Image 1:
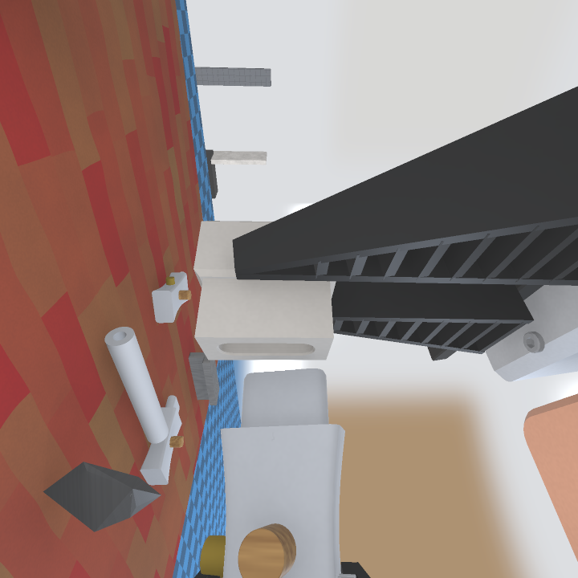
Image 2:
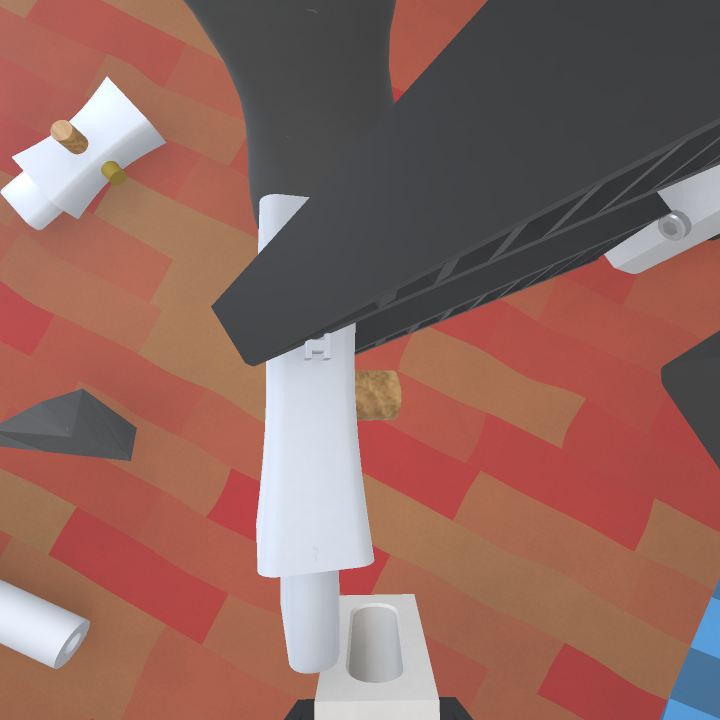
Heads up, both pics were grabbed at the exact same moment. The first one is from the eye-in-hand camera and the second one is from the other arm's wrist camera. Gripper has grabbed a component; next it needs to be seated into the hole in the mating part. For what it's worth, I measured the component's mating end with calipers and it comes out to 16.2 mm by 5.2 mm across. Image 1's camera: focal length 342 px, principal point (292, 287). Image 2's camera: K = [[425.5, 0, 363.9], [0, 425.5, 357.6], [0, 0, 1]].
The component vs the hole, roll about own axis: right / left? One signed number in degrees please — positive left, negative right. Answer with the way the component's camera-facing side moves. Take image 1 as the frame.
15

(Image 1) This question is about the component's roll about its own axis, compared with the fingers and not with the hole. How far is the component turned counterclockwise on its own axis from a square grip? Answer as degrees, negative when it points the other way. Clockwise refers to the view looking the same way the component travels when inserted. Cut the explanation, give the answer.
15

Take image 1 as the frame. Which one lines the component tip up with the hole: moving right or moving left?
Left

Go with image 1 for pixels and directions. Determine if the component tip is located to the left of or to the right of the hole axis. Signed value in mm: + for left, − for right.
-4

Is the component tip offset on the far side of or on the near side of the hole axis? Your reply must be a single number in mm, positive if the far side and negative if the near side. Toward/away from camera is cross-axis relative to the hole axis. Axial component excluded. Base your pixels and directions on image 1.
8

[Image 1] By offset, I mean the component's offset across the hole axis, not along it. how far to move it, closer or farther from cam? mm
closer, 8 mm

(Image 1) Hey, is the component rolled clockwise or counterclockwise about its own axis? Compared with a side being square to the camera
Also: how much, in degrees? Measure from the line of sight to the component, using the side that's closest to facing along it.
15 deg counterclockwise
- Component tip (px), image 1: (284, 374)
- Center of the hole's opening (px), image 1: (266, 349)
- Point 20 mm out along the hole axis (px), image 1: (261, 478)
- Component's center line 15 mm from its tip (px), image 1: (284, 460)
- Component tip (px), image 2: (307, 632)
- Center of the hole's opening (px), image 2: (375, 636)
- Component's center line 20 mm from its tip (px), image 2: (306, 452)
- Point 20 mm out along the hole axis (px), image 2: (371, 466)
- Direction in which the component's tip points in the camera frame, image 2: [0.02, 0.99, -0.11]
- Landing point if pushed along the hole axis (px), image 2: (307, 653)
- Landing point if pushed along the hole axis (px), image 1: (284, 362)
